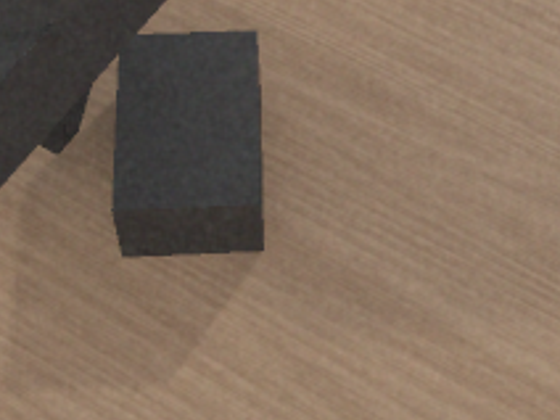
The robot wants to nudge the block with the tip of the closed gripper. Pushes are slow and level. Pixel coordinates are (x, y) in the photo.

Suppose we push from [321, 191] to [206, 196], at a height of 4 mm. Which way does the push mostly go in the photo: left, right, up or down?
left

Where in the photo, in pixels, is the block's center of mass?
[190, 141]

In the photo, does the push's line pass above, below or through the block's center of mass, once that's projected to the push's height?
Below it

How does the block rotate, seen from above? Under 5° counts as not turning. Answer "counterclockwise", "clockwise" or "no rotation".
clockwise
